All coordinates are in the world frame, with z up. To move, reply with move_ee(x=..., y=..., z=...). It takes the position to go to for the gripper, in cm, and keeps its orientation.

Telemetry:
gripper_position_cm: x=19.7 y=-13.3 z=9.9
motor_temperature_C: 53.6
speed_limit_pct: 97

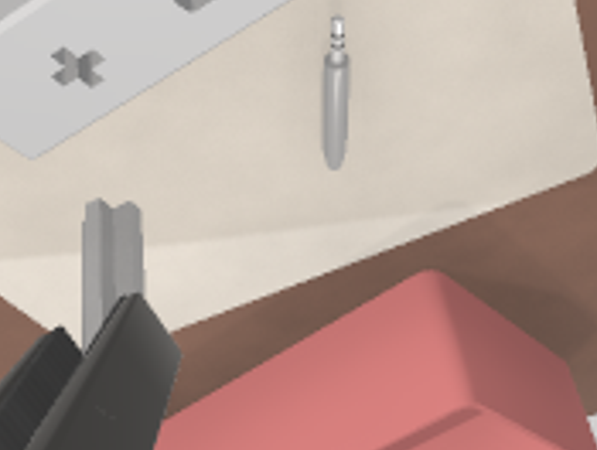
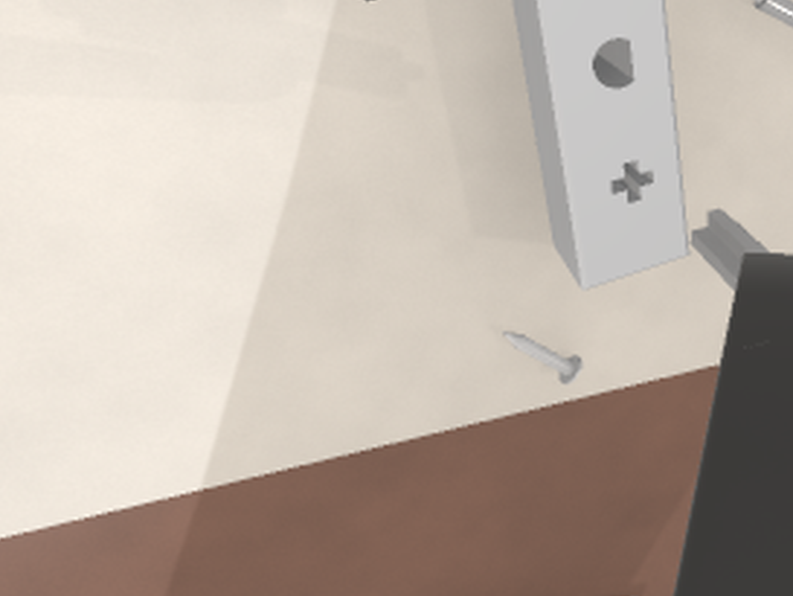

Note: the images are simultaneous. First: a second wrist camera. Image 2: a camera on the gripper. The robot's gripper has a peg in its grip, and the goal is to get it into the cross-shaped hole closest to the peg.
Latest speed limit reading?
97%
